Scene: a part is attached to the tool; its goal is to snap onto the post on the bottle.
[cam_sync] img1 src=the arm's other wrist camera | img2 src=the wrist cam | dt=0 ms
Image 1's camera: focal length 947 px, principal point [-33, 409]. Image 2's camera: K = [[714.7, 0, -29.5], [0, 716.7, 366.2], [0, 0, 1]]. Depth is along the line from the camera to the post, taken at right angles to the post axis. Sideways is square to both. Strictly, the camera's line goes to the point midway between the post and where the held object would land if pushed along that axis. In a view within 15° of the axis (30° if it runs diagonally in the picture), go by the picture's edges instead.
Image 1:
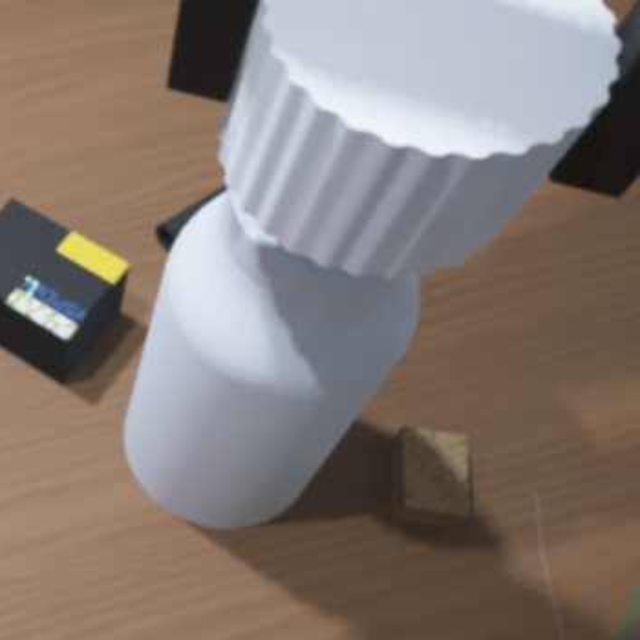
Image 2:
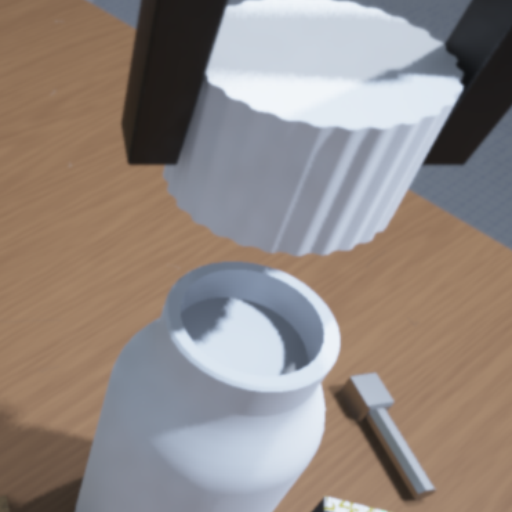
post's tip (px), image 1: [334, 194]
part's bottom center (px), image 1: [365, 155]
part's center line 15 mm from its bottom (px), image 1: [404, 82]
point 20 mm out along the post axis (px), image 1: [372, 112]
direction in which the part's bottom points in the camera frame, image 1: [0.02, 0.43, 0.90]
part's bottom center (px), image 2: [275, 180]
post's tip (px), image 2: [251, 319]
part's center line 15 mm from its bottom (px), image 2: [301, 111]
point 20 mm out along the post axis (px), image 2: [284, 251]
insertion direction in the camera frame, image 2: [0.00, 0.60, 0.80]
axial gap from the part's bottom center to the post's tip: 25.1 mm
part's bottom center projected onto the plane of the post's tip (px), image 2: [237, 270]
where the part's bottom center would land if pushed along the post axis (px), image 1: [315, 256]

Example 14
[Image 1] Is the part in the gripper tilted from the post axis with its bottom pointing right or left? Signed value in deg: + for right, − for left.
-2

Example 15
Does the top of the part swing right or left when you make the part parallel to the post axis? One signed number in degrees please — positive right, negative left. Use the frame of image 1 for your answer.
-2

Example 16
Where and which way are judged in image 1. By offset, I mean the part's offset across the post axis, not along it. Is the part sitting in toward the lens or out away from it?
in

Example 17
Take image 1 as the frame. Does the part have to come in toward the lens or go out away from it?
out

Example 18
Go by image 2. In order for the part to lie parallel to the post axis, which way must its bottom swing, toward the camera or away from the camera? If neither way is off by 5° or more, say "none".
none

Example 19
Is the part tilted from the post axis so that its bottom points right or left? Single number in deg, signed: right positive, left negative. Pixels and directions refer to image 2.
2

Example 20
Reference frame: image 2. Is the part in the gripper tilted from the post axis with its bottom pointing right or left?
right
